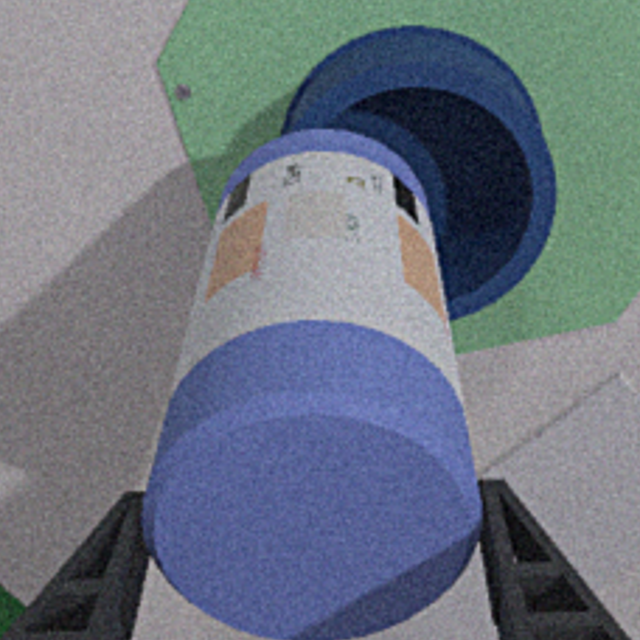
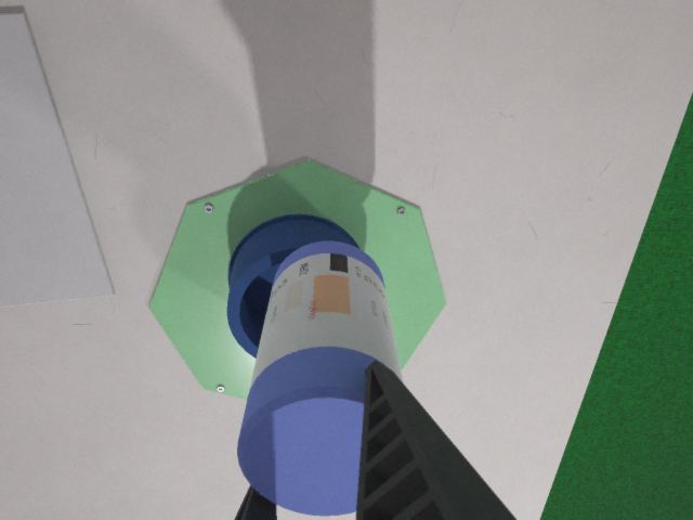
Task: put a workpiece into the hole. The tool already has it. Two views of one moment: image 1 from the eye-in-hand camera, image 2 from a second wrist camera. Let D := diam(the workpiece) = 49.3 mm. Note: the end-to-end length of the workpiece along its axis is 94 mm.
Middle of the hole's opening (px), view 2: [301, 312]
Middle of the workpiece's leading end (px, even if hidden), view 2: [329, 289]
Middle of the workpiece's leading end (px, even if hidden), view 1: [324, 222]
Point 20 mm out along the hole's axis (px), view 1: [417, 234]
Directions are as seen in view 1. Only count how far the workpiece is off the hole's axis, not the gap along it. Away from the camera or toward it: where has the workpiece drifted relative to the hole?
Away from it
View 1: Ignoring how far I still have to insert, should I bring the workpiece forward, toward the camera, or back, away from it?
I should bring it forward.
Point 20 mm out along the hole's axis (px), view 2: [303, 338]
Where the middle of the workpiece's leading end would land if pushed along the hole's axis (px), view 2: [327, 279]
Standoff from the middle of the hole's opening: 9.0 mm
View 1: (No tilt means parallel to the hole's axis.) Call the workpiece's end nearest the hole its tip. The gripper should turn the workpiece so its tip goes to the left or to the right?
So the tip goes to the right.
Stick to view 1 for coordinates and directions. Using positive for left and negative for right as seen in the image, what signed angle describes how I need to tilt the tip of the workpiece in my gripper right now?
-2.6°
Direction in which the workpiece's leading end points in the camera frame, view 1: [-0.03, -0.45, 0.89]
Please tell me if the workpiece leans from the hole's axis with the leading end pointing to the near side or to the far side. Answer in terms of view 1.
Near side
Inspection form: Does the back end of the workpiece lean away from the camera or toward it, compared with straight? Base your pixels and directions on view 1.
The back end leans 5.7° away from the camera.
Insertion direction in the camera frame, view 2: [-0.13, -0.47, 0.87]
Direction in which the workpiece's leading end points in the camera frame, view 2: [-0.03, -0.45, 0.89]
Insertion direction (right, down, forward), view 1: [0.02, -0.36, 0.93]
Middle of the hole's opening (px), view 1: [414, 201]
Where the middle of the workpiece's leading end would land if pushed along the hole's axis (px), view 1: [326, 207]
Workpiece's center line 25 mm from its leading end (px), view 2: [328, 321]
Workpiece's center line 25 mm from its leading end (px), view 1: [321, 279]
